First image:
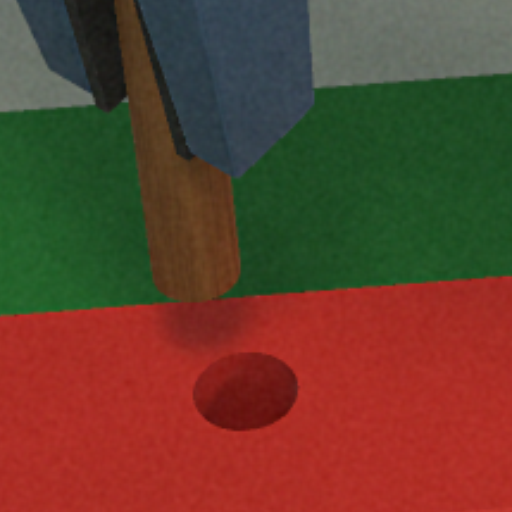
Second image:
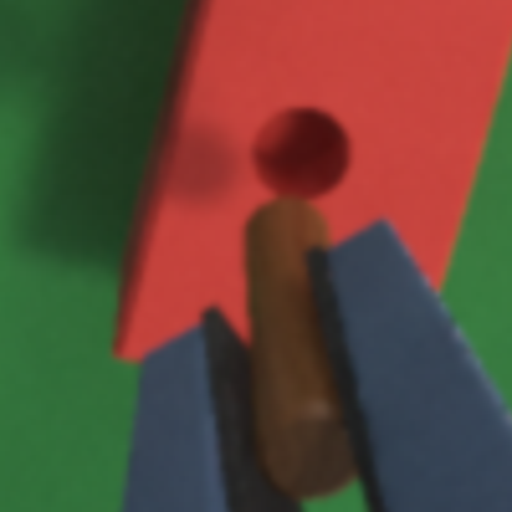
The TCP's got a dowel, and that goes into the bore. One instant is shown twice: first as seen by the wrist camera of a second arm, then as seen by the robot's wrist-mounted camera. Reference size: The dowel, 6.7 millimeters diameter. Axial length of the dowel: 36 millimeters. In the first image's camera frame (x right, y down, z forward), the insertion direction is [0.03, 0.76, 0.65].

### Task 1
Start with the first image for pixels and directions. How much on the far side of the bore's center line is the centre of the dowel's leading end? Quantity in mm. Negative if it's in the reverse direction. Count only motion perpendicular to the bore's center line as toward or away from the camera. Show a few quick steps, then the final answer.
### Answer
The first image: tip at (197, 276), bore at (245, 391)
The second image: tip at (286, 234), bore at (301, 154)
Let g be the gap along the axis, d the offset away from the first image's camera, and s the offset to the right in the first image
s ≈ -2.6 mm
In the first image it looks 8.9 mm out along the axis: 0.67 g + 0.74 d + 0.01 s = 8.9
In the second image it looks -2.1 mm across the axis (right is positive): -0.94 d + 0.33 s = -2.1
Solving: g = 11.9 mm, d = 1.3 mm
Answer: +1.3
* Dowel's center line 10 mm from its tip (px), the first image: (185, 181)
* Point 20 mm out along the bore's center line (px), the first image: (224, 207)
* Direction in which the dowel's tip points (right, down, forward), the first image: [0.03, 0.76, 0.65]
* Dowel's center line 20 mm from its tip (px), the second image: (299, 344)
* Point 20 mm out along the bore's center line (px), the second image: (316, 245)
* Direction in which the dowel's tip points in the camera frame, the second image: [0.07, -0.23, 0.97]
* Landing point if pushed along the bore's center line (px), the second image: (279, 181)
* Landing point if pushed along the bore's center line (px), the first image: (210, 382)
